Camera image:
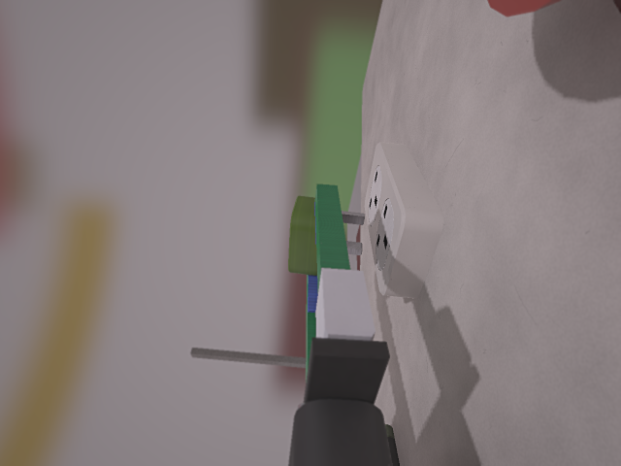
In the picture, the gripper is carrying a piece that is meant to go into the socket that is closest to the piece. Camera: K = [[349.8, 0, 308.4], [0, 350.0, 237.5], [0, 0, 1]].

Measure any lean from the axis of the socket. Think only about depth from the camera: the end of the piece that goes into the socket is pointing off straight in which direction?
Toward the camera
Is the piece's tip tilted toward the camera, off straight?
Yes.
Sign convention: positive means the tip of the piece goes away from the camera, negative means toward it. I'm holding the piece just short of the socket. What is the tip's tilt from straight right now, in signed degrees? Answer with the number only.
-4.1
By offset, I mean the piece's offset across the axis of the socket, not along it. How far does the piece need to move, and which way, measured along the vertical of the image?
6 mm toward the top
